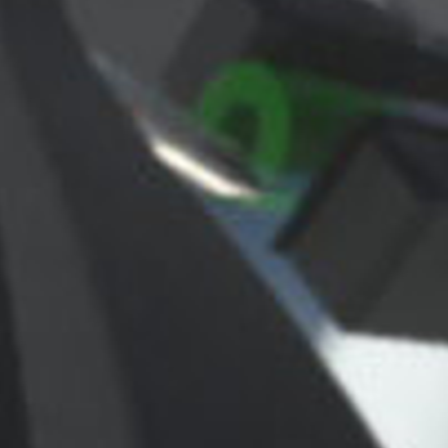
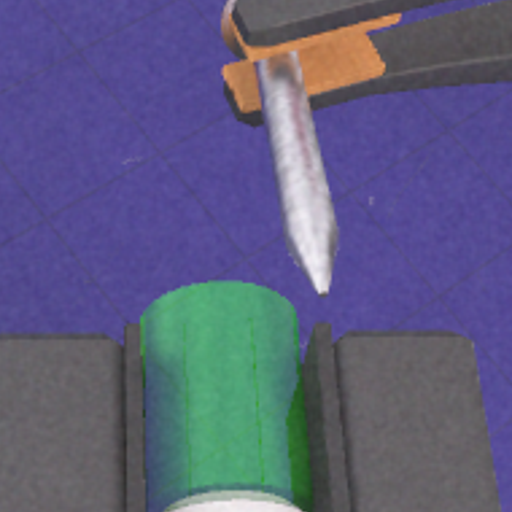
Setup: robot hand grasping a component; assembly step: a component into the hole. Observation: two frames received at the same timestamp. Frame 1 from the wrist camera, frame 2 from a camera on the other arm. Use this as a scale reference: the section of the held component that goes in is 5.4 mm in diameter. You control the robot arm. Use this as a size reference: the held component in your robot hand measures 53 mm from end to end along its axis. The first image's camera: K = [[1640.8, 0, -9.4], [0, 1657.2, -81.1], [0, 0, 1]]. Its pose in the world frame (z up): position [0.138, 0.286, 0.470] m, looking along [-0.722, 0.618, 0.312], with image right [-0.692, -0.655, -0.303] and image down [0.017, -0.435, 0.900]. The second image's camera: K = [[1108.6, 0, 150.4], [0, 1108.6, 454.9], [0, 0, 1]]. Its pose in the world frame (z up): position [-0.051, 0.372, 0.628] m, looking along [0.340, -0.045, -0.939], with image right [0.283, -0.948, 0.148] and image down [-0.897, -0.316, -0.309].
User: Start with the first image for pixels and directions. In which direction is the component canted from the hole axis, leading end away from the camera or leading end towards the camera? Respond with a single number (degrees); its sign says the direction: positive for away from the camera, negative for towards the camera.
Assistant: 9
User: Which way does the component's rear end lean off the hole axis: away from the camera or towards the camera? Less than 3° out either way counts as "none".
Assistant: towards
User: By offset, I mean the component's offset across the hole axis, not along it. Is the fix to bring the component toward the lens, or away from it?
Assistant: Away from the lens, 9 mm.
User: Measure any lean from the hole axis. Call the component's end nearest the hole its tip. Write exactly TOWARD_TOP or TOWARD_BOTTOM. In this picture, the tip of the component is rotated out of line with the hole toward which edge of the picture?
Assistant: TOWARD_BOTTOM
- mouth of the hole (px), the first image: [238, 132]
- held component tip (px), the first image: [264, 193]
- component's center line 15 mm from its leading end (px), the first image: [175, 138]
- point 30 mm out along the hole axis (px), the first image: [7, 85]
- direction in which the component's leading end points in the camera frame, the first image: [0.65, 0.44, 0.62]
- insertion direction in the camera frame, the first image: [0.81, 0.22, 0.54]
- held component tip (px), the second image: [323, 294]
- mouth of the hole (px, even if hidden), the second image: [217, 325]
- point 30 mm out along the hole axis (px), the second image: [204, 79]
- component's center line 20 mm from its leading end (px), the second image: [298, 171]
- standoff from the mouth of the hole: 3 mm
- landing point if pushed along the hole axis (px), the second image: [326, 324]
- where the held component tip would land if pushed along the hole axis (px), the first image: [287, 197]
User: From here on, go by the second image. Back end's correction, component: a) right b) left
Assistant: a
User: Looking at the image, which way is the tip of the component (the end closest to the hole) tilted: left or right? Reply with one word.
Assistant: right
